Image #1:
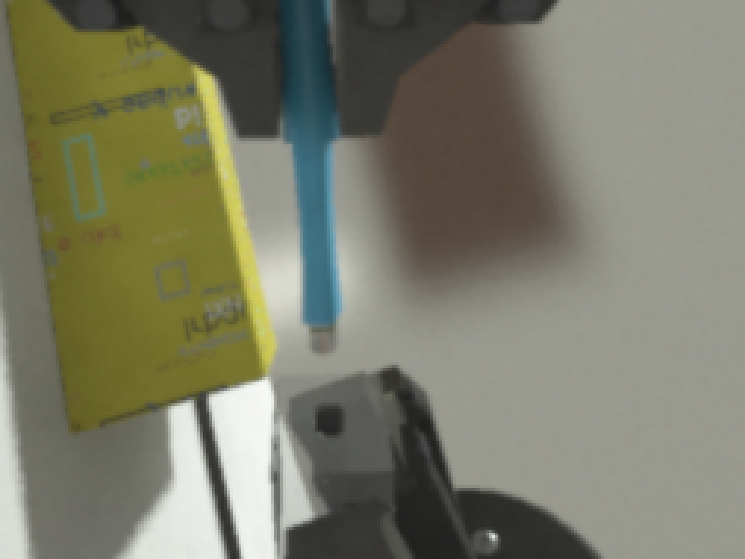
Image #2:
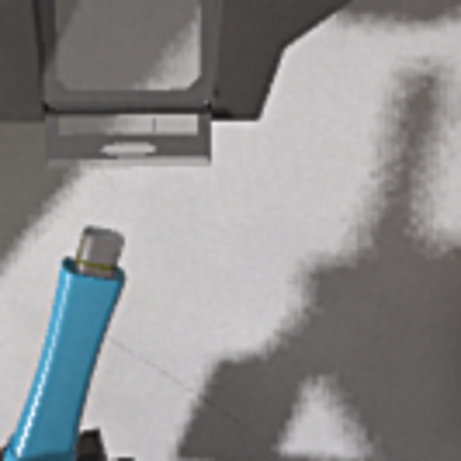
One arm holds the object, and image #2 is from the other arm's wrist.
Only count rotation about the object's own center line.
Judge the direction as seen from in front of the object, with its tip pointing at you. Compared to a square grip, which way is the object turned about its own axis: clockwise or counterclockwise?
counterclockwise
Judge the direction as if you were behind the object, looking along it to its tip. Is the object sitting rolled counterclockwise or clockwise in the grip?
clockwise
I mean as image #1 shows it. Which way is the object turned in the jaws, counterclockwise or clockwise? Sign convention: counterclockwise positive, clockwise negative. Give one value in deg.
-13
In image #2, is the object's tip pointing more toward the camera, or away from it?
toward
